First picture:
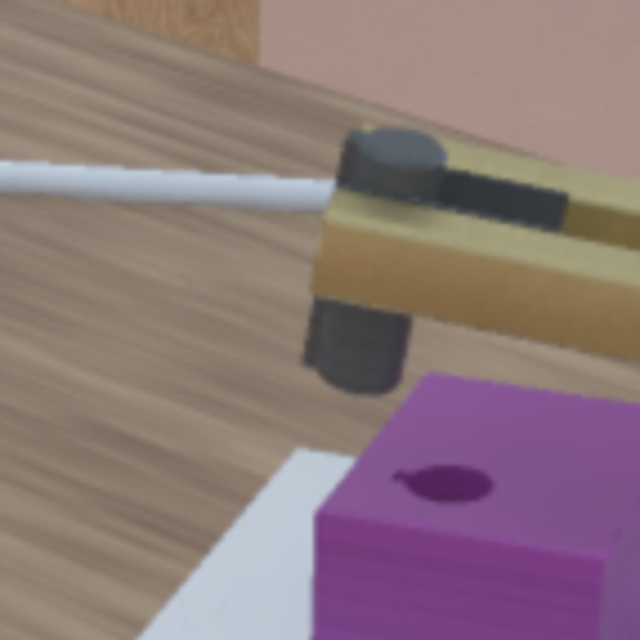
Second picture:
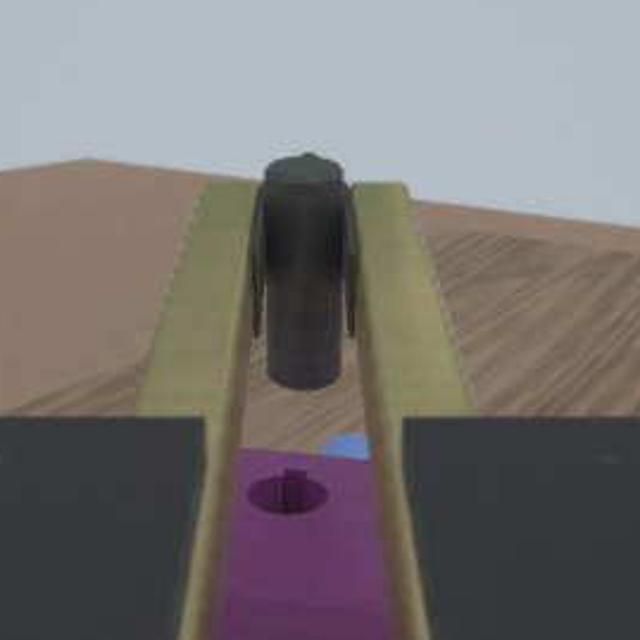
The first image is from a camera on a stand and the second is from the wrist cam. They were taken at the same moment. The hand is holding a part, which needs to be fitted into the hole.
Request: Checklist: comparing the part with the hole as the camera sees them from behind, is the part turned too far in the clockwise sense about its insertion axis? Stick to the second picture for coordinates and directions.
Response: No
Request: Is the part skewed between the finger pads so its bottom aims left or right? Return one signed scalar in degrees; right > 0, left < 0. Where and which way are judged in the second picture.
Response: 0
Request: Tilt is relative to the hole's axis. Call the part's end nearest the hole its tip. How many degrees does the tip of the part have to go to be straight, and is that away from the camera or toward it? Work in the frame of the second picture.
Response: 8°, toward the camera
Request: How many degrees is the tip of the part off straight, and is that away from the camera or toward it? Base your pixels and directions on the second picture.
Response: 8°, away from the camera
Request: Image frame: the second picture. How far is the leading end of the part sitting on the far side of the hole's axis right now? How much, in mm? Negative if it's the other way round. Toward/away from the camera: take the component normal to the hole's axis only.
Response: +10.6
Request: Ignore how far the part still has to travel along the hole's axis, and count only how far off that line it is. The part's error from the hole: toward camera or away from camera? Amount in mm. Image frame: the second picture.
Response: Away from camera, 10.6 mm.
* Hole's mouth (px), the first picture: (450, 484)
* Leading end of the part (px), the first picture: (357, 379)
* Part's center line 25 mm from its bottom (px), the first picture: (400, 161)
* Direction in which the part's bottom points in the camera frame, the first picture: [-0.12, 0.80, 0.59]
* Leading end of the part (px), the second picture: (304, 375)
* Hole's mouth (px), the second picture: (287, 494)
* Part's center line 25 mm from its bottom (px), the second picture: (304, 182)
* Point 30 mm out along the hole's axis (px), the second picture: (291, 239)
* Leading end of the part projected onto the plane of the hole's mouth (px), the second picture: (302, 454)
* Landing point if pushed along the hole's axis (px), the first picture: (353, 469)
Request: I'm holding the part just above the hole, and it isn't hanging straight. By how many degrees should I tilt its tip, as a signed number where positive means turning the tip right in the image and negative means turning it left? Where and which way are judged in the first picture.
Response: 8°
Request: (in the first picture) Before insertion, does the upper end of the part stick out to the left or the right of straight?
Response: right
